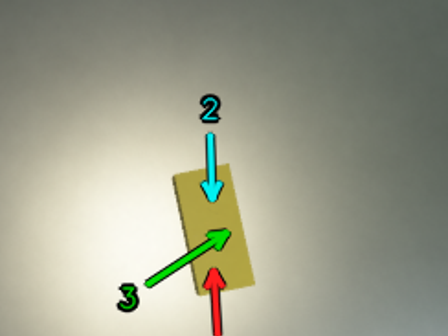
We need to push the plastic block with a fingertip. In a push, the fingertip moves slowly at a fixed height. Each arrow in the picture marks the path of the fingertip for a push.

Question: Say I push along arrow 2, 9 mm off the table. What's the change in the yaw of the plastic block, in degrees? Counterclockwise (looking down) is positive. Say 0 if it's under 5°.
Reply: 0
